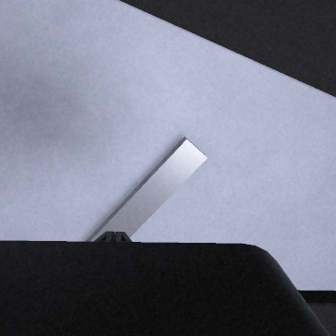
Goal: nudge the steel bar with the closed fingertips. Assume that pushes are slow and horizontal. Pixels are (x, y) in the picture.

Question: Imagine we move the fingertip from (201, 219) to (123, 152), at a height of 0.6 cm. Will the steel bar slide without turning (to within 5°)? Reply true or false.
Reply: false
